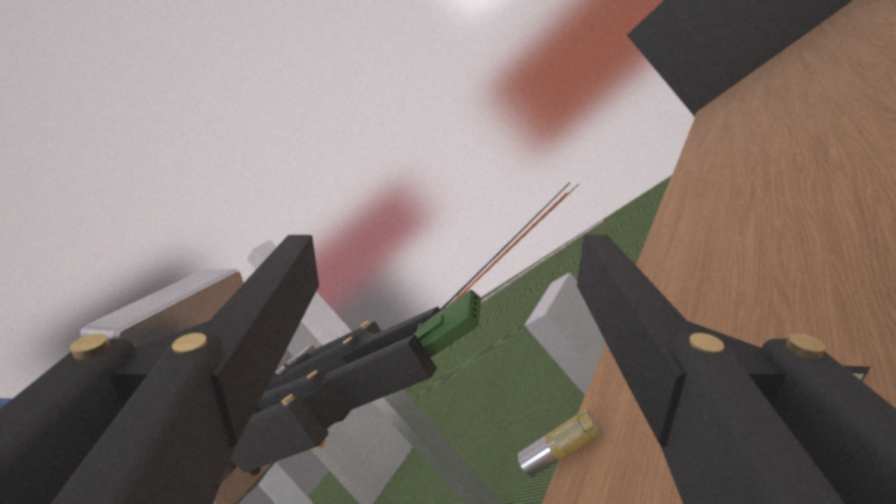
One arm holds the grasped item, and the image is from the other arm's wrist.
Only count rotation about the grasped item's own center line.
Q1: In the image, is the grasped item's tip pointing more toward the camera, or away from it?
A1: toward
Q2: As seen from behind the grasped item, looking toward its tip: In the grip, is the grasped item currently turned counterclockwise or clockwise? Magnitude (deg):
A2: 19 degrees clockwise
